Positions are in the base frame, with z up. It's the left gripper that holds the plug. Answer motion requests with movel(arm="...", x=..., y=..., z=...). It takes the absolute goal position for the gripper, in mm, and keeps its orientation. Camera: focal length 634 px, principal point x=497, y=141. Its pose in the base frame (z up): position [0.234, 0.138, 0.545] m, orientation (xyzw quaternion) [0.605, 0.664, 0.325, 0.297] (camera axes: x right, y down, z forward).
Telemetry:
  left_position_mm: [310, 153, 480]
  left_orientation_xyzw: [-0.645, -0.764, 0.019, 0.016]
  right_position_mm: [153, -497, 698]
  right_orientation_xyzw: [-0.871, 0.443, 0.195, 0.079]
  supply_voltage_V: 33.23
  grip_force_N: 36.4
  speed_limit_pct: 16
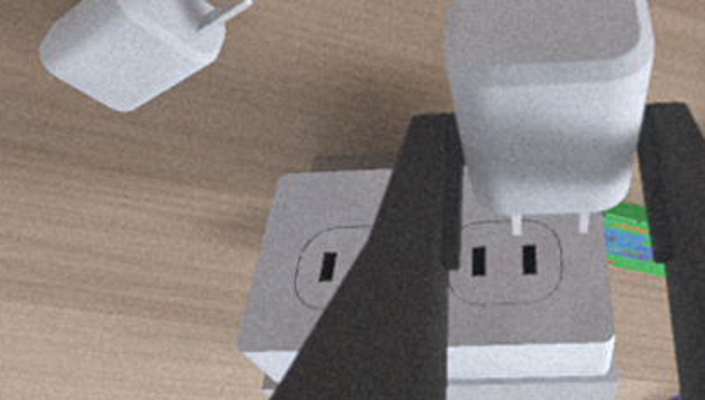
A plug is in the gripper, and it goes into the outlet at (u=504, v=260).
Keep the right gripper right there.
movel(arm="right", x=153, y=-497, z=698)

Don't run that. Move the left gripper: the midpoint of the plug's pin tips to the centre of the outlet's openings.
movel(arm="left", x=346, y=148, z=471)

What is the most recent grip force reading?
36.4 N
